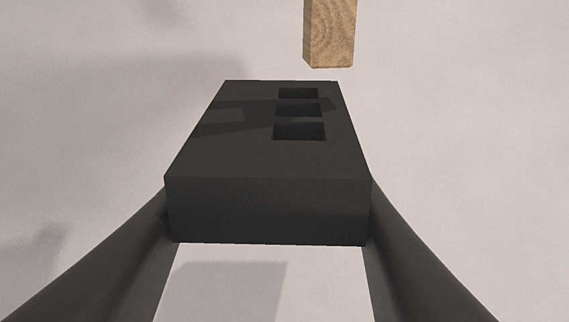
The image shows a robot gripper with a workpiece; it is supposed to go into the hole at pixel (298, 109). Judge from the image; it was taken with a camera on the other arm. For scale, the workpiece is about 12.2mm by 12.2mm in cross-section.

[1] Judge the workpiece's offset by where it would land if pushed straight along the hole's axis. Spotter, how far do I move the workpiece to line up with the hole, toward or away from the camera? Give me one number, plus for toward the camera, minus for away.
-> +8.4 mm
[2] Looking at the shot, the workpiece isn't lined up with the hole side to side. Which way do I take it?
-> Left
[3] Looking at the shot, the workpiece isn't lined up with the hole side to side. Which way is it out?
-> Right
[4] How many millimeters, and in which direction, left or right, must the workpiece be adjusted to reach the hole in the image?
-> 7.7 mm, left
